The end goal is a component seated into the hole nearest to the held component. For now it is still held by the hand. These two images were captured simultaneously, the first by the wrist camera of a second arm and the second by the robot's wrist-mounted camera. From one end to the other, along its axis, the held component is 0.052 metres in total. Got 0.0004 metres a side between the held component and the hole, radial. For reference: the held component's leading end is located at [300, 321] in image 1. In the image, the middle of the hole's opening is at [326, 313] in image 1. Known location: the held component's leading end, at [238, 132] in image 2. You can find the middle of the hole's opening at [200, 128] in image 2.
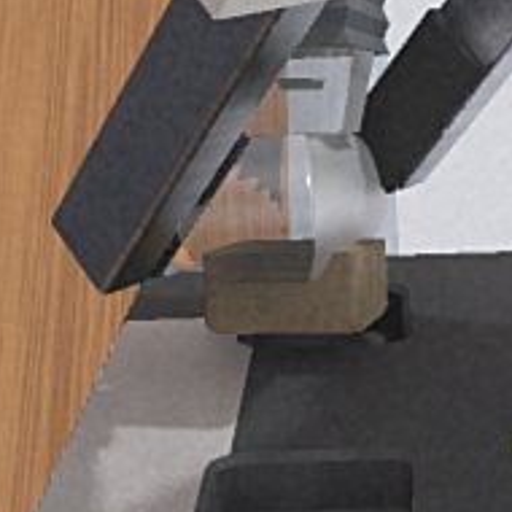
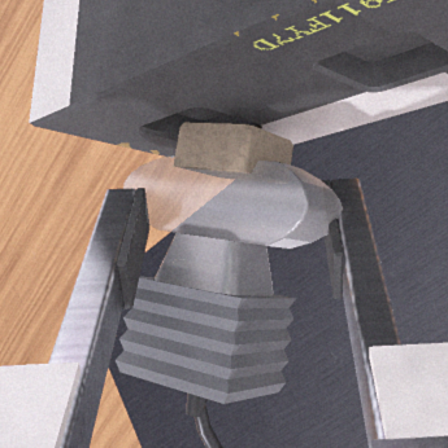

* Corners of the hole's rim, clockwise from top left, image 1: [255, 289], [402, 284], [405, 339], [242, 345]
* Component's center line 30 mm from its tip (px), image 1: [291, 82]
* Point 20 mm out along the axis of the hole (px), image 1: [319, 168]
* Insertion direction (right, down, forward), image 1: [0.02, 0.95, 0.32]
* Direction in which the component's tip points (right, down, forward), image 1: [0.03, 1.00, 0.09]
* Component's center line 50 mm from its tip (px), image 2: [201, 370]
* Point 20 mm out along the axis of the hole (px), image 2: [199, 214]
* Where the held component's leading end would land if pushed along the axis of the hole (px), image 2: [238, 121]
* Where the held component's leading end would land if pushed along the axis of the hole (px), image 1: [301, 340]
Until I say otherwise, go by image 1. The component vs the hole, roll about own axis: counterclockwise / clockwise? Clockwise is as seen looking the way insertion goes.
Clockwise
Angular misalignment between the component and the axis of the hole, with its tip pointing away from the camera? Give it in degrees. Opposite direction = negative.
-13.2
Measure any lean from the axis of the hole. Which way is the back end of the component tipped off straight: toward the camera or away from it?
The back end is tipped away from the camera.
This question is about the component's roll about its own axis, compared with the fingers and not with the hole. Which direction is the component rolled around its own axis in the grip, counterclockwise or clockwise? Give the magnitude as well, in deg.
Counterclockwise, 32.6°
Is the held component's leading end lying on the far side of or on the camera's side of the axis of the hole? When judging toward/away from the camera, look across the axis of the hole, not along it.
Camera's side
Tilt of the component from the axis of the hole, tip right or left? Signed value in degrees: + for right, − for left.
-0.8
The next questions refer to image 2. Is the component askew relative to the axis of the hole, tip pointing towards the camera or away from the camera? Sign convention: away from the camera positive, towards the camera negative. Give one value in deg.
-9.5
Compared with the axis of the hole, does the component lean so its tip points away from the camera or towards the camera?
Towards
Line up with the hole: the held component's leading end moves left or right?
Left
